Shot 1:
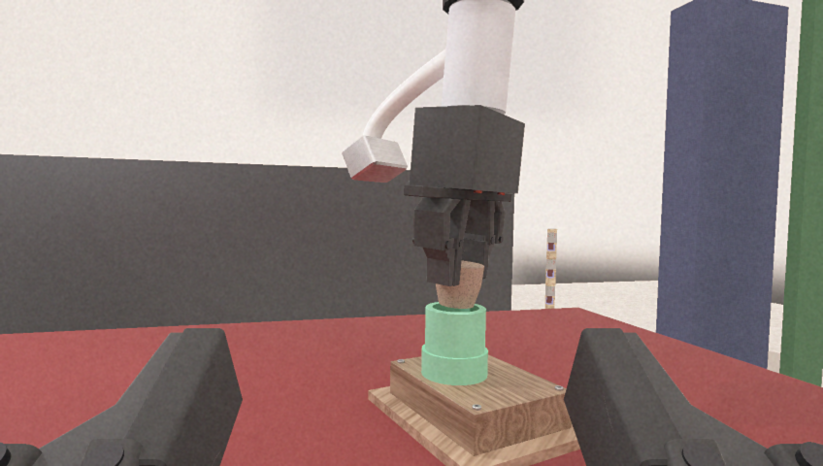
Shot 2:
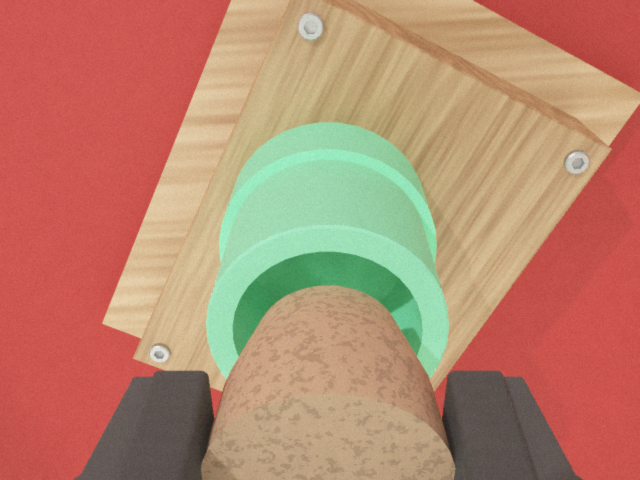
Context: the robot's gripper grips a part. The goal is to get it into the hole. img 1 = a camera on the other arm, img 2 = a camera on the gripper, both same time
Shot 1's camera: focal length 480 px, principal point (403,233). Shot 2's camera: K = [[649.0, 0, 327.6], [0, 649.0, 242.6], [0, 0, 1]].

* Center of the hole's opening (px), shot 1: (455,307)
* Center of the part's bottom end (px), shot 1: (456,304)
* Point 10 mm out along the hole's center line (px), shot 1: (456,292)
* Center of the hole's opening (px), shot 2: (327,334)
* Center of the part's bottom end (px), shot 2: (328,343)
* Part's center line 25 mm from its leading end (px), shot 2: (328,474)
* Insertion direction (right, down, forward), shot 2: [0.00, -0.47, 0.88]
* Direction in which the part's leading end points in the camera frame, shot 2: [0.00, -0.53, 0.85]
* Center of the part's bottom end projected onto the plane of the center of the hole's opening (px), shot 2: (328,336)
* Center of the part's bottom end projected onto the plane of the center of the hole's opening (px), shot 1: (456,307)

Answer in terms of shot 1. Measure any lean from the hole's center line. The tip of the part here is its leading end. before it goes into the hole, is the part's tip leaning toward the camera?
no

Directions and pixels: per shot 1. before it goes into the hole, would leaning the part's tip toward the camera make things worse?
no

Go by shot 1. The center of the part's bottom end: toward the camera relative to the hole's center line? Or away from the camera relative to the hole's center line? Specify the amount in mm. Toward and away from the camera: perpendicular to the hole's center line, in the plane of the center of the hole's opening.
0.0 mm

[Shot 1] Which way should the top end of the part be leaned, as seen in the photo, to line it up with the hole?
Left

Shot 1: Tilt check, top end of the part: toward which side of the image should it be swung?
Left
